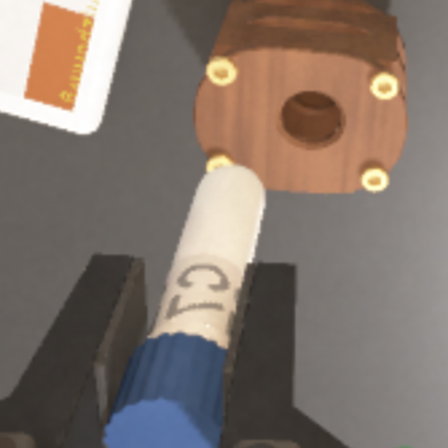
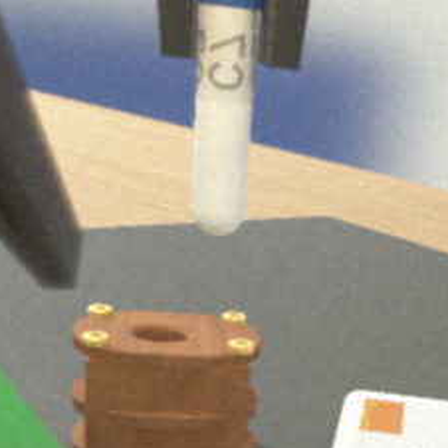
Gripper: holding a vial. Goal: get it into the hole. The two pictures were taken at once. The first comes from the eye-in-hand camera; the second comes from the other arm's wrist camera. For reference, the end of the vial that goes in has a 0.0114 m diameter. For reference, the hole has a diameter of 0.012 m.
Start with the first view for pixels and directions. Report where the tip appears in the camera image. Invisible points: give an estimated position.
(235, 179)
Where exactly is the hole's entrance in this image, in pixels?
(310, 120)
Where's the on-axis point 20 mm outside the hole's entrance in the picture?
(301, 175)
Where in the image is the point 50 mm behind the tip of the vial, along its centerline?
(177, 395)
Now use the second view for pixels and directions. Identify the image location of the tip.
(216, 234)
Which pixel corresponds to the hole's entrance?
(161, 332)
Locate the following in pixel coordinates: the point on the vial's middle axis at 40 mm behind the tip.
(227, 38)
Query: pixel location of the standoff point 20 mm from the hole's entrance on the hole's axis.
(164, 244)
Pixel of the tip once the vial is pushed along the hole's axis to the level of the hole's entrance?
(211, 335)
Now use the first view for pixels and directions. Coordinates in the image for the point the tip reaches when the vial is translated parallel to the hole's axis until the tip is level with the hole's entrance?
(253, 114)
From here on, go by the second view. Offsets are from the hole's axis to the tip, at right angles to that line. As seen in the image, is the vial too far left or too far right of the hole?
Too far right
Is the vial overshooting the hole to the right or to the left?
right
